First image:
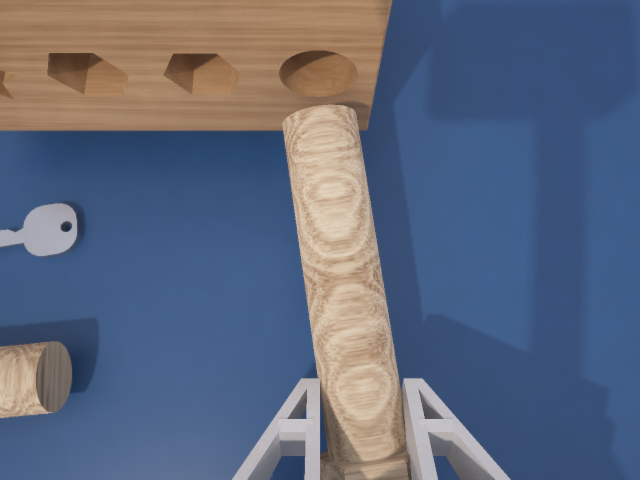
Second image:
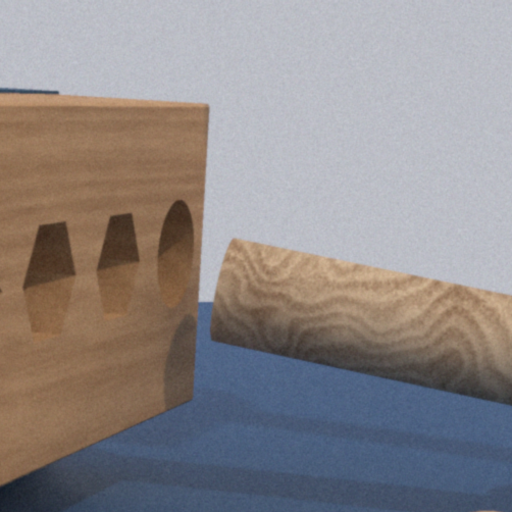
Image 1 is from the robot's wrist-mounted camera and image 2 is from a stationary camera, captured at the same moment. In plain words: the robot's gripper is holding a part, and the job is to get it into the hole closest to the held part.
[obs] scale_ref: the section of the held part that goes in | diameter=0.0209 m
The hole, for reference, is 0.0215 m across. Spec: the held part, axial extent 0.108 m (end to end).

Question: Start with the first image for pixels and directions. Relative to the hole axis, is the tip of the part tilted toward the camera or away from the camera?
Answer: Toward

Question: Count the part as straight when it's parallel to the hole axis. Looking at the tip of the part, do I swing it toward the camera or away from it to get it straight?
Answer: Away

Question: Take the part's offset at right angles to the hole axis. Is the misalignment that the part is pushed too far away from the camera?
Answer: Yes

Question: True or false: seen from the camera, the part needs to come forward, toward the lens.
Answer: True

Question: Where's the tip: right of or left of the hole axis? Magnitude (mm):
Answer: Right, 0.3 mm
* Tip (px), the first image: (319, 120)
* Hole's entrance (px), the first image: (318, 75)
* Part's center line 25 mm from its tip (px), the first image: (332, 207)
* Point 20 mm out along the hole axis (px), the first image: (318, 142)
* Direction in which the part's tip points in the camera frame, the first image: [-0.14, -0.98, 0.13]
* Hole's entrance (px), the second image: (176, 253)
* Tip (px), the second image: (223, 289)
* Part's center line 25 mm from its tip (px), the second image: (347, 315)
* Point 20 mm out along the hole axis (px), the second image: (272, 262)
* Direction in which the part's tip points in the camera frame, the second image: [-0.96, -0.21, 0.16]
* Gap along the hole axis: 10.3 mm
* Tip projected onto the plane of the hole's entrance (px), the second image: (174, 284)
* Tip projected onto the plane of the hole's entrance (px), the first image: (319, 88)
